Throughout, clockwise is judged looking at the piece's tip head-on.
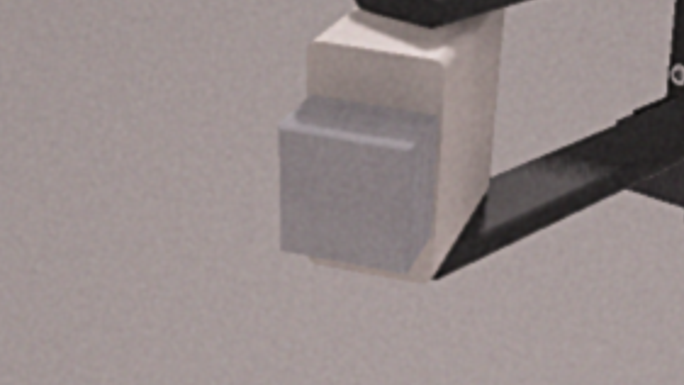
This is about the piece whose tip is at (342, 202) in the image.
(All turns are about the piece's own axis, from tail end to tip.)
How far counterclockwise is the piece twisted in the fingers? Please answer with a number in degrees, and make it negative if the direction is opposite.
-4
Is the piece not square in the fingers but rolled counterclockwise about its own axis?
No
